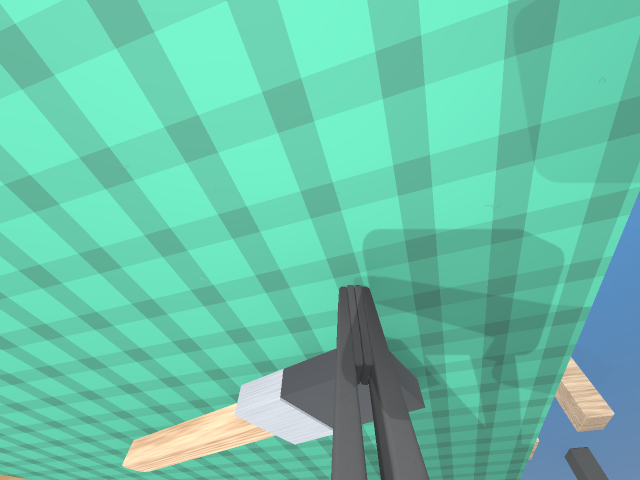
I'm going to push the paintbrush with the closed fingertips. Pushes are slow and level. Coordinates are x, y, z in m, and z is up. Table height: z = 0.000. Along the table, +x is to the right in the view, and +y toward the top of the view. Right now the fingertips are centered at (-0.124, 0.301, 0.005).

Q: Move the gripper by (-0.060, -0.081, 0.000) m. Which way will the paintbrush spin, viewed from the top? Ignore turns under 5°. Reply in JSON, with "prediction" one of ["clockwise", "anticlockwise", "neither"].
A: {"prediction": "neither"}

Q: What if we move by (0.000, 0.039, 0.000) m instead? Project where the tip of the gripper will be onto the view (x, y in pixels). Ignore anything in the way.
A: (364, 180)

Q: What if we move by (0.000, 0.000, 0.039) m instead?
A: (370, 442)

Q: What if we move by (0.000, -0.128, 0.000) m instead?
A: (337, 444)

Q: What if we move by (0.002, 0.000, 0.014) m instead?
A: (364, 333)
